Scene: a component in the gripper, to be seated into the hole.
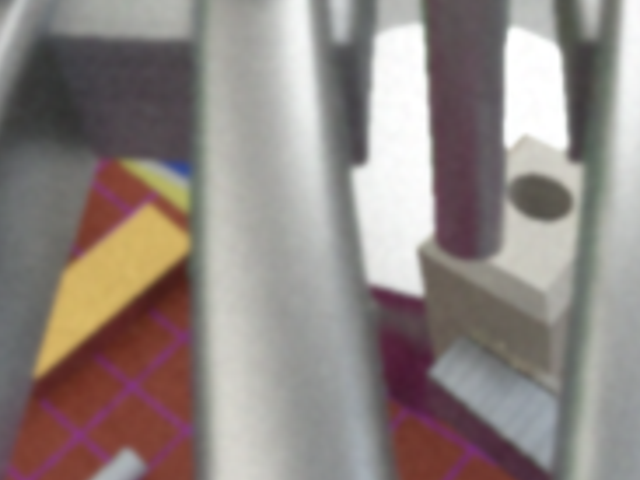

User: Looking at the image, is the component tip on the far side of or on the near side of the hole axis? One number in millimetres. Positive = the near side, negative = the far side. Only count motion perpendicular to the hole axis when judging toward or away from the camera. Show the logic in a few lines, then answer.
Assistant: Tip at (469, 238), hole at (539, 197)
Gap along the axis ≈ 7.7 mm
Pushed straight in, it lands at (473, 274)
Its miss has a component of 72.6 px to the near side
Scale that way ≈ 6.95 px/mm
Offset = 72.6 / 6.95 = 10.4 mm
So: 10.4
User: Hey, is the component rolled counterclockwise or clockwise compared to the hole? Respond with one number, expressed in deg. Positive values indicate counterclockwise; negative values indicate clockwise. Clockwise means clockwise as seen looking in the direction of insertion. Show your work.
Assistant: Across its tip, its midline runs from (434, 230) to (503, 247)
Matched to the hole, that would run from (440, 221) to (498, 256)
So it's rolled about 20° counterclockwise
So: 20
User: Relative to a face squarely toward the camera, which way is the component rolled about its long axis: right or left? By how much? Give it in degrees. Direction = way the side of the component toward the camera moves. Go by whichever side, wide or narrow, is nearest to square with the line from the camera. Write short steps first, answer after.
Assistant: Across its tip, its midline runs from (434, 230) to (503, 247)
Square to the camera, that would run from (433, 239) to (505, 238)
So it's rolled about 17° left
So: 17 degrees left
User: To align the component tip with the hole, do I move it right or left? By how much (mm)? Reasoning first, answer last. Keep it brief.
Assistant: Tip at (469, 238), hole at (539, 197)
Gap along the axis ≈ 7.7 mm
Pushed straight in, it lands at (473, 274)
Its miss has a component of 71.9 px left
Scale that way ≈ 8.59 px/mm
Offset = 71.9 / 8.59 = 8.4 mm
So: 8.4 mm right
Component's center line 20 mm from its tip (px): (467, 135)
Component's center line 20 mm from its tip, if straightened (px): (457, 130)
